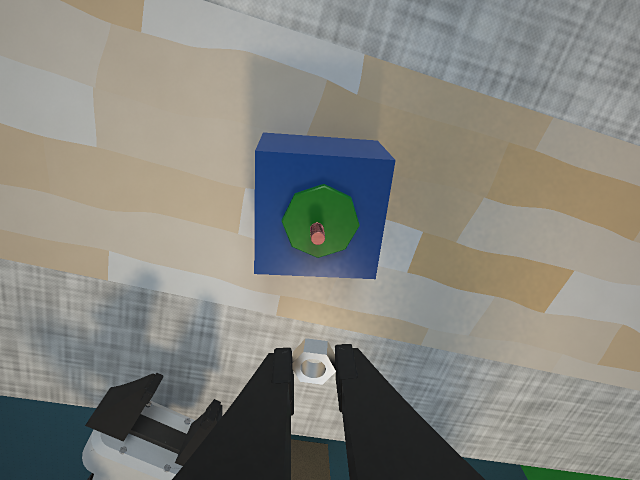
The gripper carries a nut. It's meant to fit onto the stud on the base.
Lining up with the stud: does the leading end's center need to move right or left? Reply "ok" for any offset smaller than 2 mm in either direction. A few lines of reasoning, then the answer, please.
Leading end at [314, 353], stud at [318, 238]
Gap along the axis ≈ 86.3 mm
Pushed straight on, it lands at [308, 241]
Its miss has a component of 9.8 px left
Scale that way ≈ 1.86 px/mm
Offset = 9.8 / 1.86 = 5.3 mm
Final answer: Right
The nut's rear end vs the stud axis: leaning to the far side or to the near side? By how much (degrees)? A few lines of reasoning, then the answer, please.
Leading end at [314, 353]
10 mm back along its center line: [312, 376]
If it were straight, that would be at [316, 376]
The difference has a component of 0.3 px to the near side
At about 2.37 px/mm, that's 0.3 / 2.37 = 0.1 mm
Its rear end leans asin(0.1 / 10) = 1° that way, so its leading end points to the far side
Final answer: Near side, 1 degree
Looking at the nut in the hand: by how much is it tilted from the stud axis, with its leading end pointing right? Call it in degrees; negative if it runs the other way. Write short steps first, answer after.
Leading end at [314, 353]
10 mm back along its center line: [312, 376]
If it were straight, that would be at [316, 376]
The difference has a component of 3.9 px left
At about 3.19 px/mm, that's 3.9 / 3.19 = 1.2 mm
Its rear end leans asin(1.2 / 10) = 7° that way, so its leading end points right
Final answer: 7
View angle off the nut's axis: 42 degrees
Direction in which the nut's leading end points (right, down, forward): [0.08, -0.44, 0.90]
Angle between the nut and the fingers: 7 degrees
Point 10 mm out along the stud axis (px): [318, 247]
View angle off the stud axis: 26 degrees
